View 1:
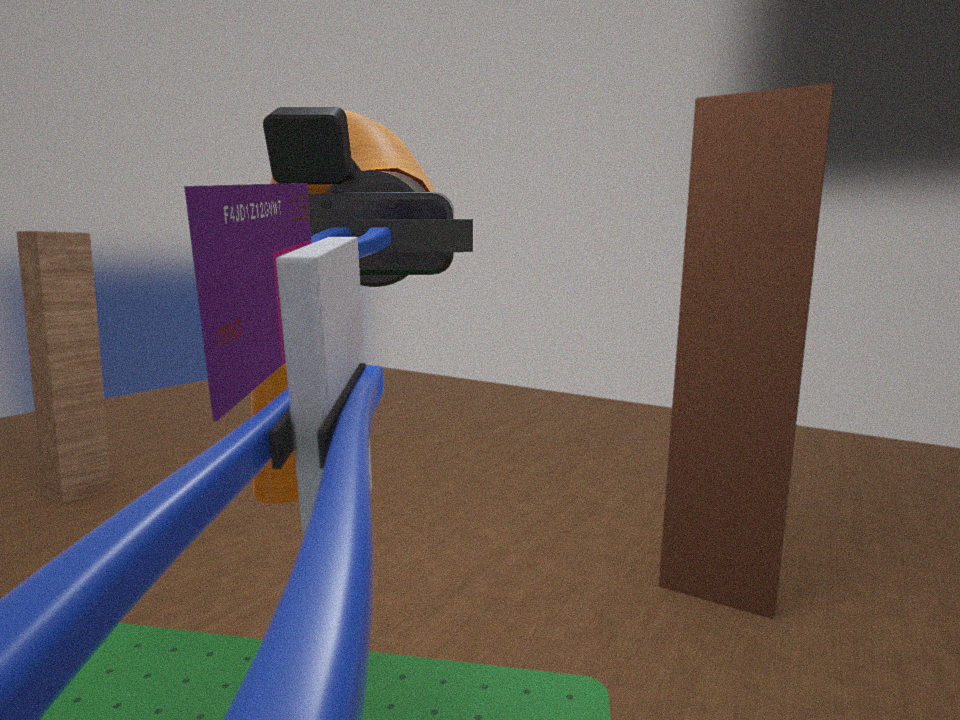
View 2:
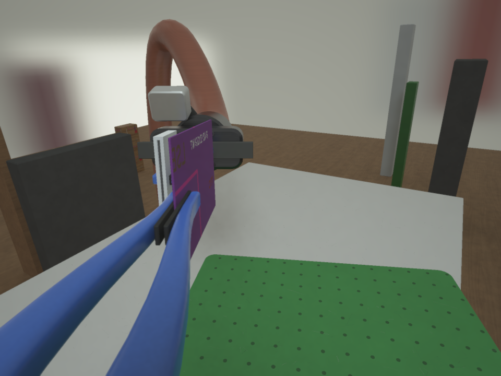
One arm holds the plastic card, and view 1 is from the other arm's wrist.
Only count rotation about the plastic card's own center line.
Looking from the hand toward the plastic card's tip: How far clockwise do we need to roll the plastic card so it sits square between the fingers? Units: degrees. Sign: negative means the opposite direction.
0.7
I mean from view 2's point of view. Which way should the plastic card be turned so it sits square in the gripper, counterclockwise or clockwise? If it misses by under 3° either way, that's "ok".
ok
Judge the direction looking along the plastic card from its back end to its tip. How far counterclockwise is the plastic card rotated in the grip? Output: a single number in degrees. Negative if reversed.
0.7
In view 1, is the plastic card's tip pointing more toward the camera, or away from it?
Toward
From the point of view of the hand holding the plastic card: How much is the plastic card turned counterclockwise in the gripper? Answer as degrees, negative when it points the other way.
0.7
